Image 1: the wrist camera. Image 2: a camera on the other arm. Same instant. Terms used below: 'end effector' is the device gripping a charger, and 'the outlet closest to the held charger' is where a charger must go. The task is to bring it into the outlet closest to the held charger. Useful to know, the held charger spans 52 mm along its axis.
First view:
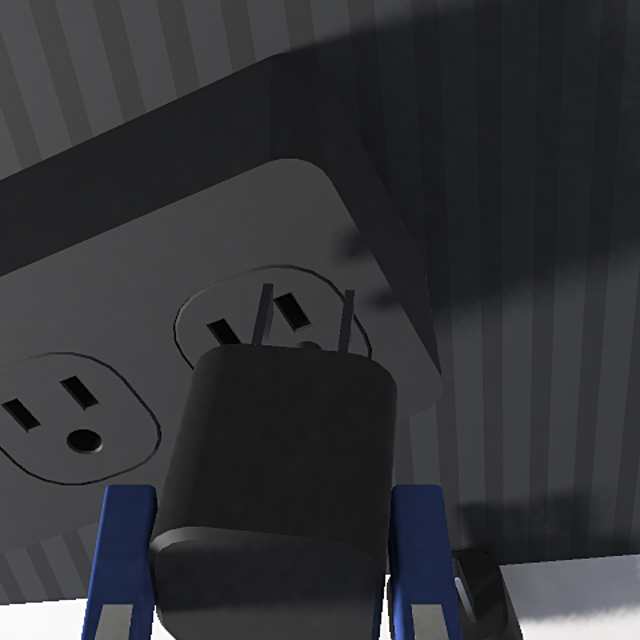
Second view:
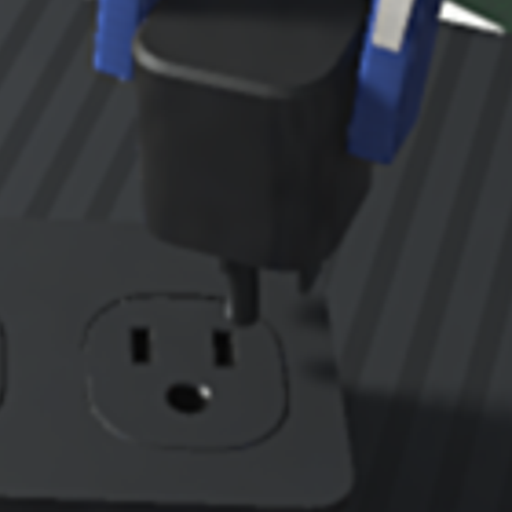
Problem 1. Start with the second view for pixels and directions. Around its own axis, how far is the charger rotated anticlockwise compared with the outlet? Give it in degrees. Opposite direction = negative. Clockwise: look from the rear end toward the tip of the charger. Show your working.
Across its tip, its midline runs from (214, 282) to (302, 305)
Matched to the outlet, that would run from (211, 296) to (305, 291)
So it's rolled about 26° clockwise
Answer: -26

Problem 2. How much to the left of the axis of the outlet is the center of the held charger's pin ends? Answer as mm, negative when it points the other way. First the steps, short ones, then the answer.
Tip at (258, 294), outlet at (185, 369)
Gap along the axis ≈ 8.4 mm
Pushed straight in, it lands at (251, 333)
Its miss has a component of 59.3 px to the right
Scale that way ≈ 6.58 px/mm
Offset = 59.3 / 6.58 = 9.0 mm
Answer: -9.0

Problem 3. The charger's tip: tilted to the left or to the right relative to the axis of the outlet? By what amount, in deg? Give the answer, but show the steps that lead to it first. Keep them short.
Tip at (258, 294)
50 mm back along its center line: (255, 26)
If it were straight, that would be at (305, 26)
The difference has a component of 49.7 px to the left
At about 7.43 px/mm, that's 49.7 / 7.43 = 6.7 mm
Its rear end leans asin(6.7 / 50) = 8° that way, so its tip points to the right
Answer: right, 8°

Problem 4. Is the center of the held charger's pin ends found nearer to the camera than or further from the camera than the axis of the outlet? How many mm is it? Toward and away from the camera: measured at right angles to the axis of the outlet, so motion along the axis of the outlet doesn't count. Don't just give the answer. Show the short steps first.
The second view: tip at (258, 294), outlet at (185, 369)
The first view: tip at (308, 323), outlet at (273, 345)
Let g be the gap along the axis, d the offset away from the second view's camera, and s the offset to the right in the second view
s ≈ 9.0 mm
In the second view it looks 13.0 mm out along the axis: 0.71 g + 0.71 d - 0.01 s = 13.0
In the first view it looks -3.6 mm out along the axis: 0.67 g - 0.71 d - 0.22 s = -3.6
Solving: g = 8.3 mm, d = 10.1 mm
Answer: further, 10.1 mm
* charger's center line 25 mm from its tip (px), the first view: (290, 443)
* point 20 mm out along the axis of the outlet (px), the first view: (272, 429)
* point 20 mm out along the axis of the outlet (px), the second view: (199, 273)
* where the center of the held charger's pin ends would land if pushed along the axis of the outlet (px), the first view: (308, 290)

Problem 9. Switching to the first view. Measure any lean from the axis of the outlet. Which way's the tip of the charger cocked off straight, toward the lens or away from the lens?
Toward

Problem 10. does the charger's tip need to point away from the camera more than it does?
yes
